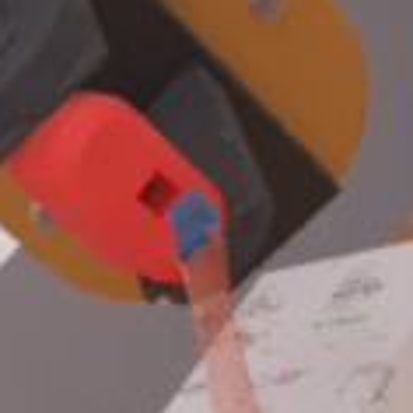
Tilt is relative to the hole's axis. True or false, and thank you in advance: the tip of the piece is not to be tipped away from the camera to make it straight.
True
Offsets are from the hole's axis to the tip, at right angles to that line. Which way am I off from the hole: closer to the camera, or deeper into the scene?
Closer to the camera.
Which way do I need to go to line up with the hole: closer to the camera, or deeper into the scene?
Deeper into the scene.
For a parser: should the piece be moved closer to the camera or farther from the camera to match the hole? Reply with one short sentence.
It should be moved farther from the camera.
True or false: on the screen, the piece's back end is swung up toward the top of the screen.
False
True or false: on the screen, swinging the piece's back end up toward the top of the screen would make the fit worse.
False
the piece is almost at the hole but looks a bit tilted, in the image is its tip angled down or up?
its tip is angled up.
